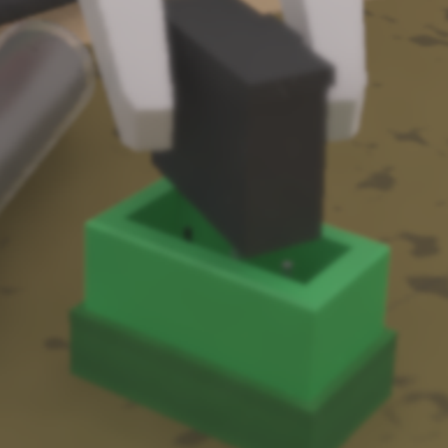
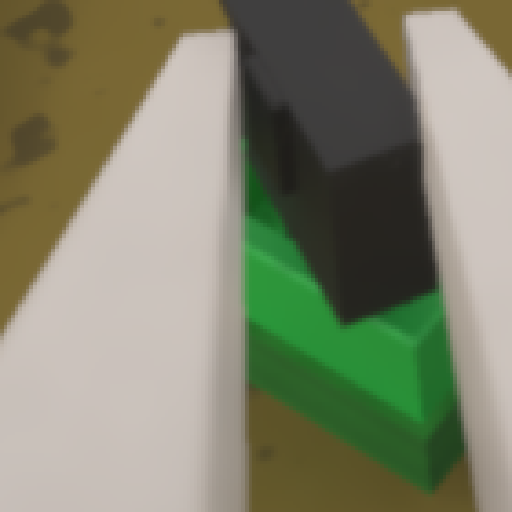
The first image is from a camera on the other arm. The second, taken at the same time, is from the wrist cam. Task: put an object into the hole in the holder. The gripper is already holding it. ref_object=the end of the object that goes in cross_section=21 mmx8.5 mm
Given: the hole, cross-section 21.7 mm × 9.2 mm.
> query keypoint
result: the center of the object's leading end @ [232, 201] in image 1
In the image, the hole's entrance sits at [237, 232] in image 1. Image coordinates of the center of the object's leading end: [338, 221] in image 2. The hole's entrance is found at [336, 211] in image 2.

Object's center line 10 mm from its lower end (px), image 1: [234, 112]
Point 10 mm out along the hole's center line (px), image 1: [241, 141]
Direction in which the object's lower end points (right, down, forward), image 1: [-0.03, 0.92, 0.40]
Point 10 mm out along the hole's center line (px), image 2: [325, 130]
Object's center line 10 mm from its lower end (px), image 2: [330, 135]
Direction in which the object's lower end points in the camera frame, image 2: [0.05, 0.83, 0.56]
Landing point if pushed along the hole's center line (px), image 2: [340, 237]
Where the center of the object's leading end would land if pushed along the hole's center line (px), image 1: [232, 219]
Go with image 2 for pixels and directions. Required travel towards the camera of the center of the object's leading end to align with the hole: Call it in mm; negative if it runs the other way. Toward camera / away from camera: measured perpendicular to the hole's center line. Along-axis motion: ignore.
-3
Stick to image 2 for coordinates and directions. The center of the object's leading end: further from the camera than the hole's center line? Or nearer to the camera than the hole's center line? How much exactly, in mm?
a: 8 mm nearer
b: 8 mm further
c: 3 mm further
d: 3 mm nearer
d
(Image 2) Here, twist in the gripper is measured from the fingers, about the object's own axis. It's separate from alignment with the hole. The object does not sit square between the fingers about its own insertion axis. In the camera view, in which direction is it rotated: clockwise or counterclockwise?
Counterclockwise
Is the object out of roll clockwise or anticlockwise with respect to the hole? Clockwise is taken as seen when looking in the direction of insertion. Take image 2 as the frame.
Clockwise
